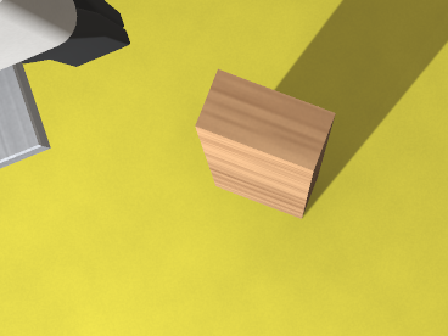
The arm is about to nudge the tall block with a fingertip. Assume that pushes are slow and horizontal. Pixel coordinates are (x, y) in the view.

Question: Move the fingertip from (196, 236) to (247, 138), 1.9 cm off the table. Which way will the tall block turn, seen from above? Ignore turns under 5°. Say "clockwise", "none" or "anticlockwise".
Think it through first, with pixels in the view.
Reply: In the view, it goes mostly up.
The center of mass is at (266, 155). Projected to the push's height, it's at (266, 173).
The push's line passes left of the center of mass.
Pushing up, left of the center of mass, turns it clockwise.
Answer: clockwise
